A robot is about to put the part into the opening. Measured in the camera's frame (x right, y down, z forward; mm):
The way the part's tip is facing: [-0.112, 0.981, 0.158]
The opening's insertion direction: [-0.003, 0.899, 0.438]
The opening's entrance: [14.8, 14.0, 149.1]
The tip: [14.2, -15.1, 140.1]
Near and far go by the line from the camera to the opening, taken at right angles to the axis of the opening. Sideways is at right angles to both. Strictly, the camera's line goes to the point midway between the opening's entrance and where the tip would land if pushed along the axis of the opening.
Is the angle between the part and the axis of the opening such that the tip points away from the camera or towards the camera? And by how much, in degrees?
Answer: 17° towards

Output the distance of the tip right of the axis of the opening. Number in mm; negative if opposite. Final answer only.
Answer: -1.2

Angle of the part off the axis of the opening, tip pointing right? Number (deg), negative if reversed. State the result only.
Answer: -4

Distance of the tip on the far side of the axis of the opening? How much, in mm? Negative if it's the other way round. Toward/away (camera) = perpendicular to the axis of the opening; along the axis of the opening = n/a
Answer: 4.6
